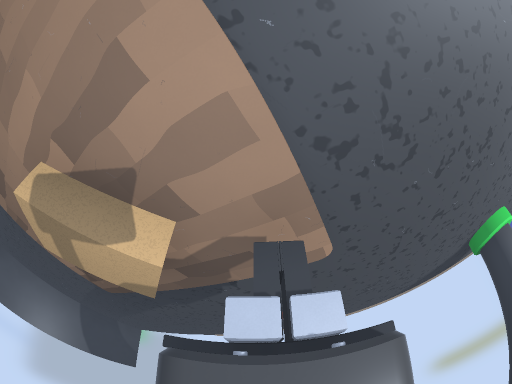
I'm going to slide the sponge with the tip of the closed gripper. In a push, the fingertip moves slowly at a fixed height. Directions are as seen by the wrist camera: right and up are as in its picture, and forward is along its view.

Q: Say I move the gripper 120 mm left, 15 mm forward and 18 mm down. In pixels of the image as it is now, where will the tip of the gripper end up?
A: (114, 257)

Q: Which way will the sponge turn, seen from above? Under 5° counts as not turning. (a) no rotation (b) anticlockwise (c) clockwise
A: c
